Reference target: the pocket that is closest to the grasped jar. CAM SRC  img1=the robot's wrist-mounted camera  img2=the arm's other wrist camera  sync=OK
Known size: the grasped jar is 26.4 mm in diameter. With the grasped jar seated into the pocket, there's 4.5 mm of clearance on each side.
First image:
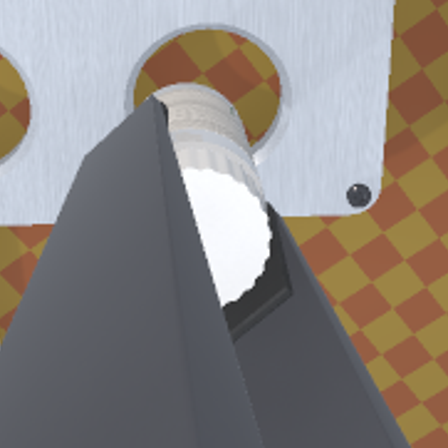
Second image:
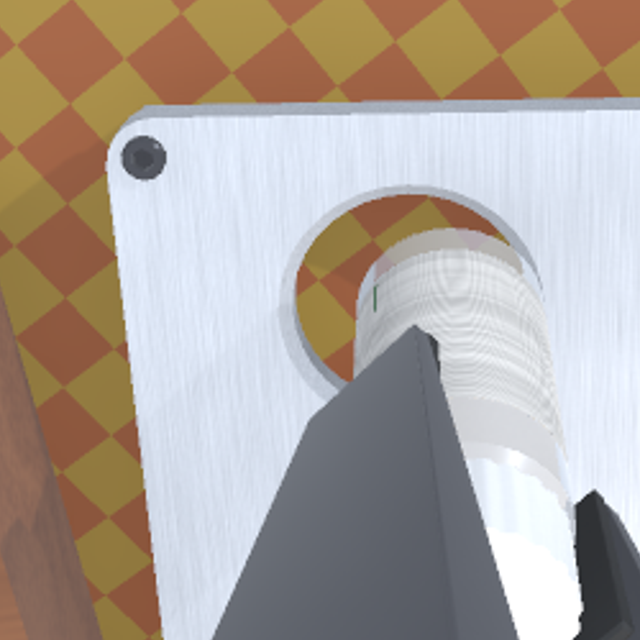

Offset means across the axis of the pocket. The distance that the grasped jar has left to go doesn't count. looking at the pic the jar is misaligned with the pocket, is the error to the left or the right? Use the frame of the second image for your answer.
to the right
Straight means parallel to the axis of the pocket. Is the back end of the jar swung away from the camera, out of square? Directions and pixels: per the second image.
Yes
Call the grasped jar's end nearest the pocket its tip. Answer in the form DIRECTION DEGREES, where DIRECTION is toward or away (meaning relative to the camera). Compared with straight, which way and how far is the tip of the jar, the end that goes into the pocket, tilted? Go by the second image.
toward 9
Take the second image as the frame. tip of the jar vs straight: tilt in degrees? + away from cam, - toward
-9°
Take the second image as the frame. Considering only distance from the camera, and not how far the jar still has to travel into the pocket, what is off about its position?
It is too close to the camera
